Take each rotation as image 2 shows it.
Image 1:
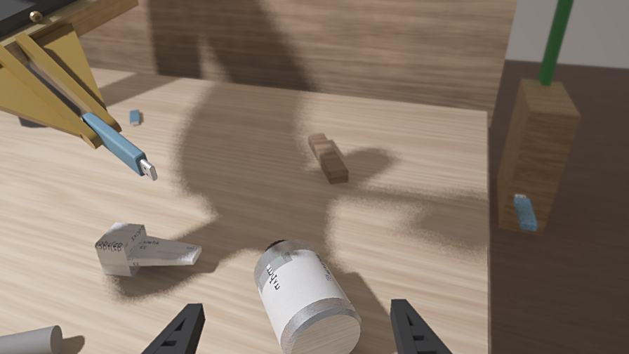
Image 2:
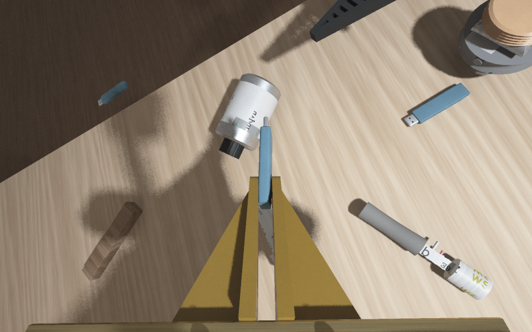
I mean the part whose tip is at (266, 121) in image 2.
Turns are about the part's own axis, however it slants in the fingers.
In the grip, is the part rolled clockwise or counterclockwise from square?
counterclockwise
